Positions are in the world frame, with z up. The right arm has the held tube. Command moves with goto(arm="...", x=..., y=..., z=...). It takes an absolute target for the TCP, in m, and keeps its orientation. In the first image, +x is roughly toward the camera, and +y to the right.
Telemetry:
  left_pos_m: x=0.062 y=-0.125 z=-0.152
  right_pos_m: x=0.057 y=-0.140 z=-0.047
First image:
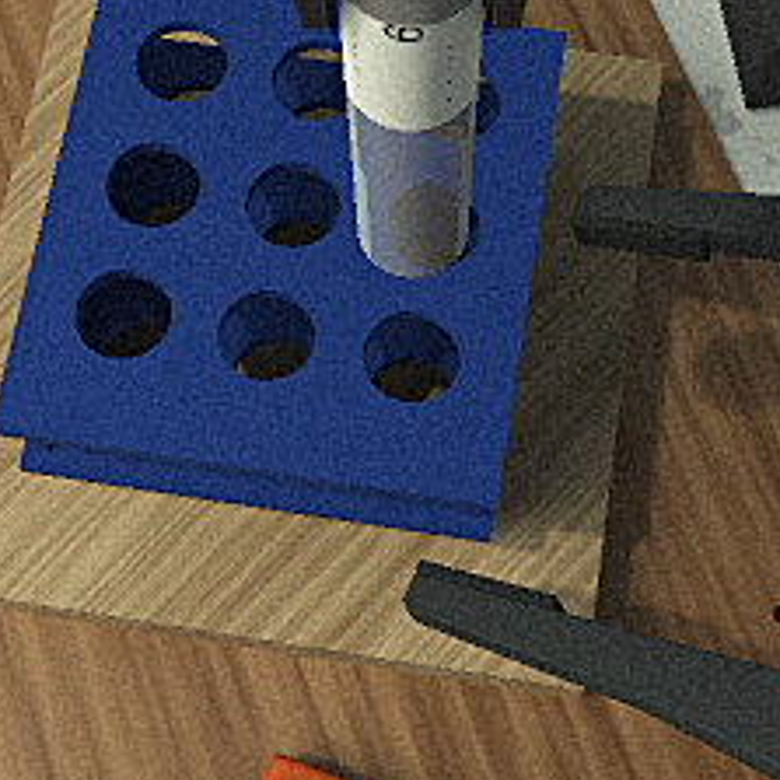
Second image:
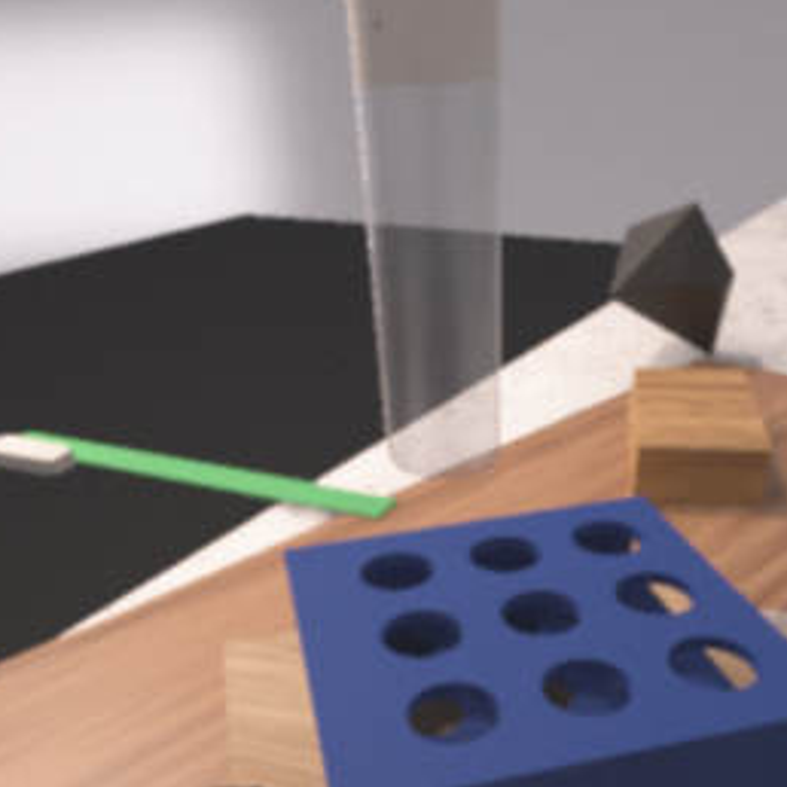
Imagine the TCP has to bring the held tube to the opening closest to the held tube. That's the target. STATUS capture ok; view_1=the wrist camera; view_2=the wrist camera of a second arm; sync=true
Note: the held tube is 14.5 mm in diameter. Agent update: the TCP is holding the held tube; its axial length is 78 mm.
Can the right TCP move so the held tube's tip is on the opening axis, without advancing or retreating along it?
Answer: goto(arm="right", x=0.057, y=-0.140, z=-0.047)
